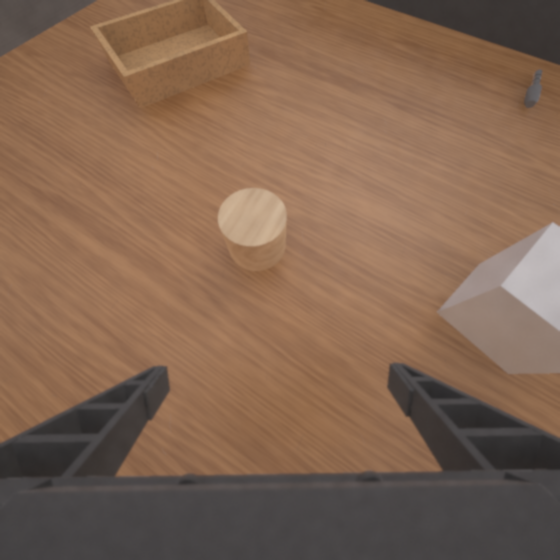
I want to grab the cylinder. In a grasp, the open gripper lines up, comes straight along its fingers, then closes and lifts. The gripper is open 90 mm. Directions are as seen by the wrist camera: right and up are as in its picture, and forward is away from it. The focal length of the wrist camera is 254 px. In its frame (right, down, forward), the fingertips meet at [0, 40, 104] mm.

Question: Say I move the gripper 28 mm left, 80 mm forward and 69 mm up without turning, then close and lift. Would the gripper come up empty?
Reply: No

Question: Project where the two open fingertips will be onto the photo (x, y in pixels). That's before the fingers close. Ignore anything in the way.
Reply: [179, 239] and [303, 238]

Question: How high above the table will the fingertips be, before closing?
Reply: 9 mm
